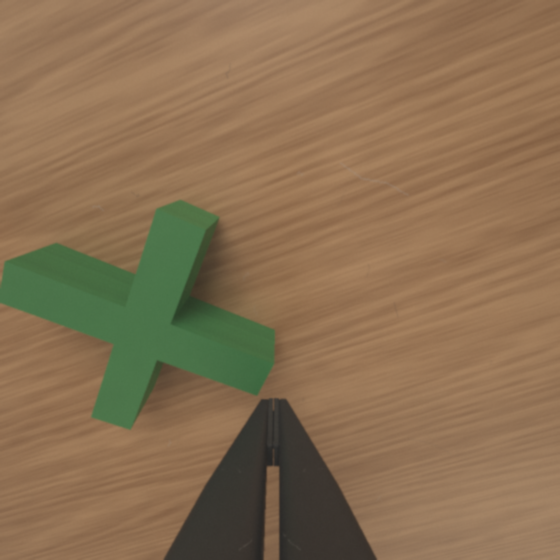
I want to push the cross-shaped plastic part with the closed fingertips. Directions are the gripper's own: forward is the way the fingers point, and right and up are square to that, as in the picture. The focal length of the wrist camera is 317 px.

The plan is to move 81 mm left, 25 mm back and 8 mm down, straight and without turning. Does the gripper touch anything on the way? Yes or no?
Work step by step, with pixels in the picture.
Path of the gripper's tip: (273, 407) to (11, 488)
Height above the table: 17 mm to 41 mm
Nothing is in the way.
Answer: No
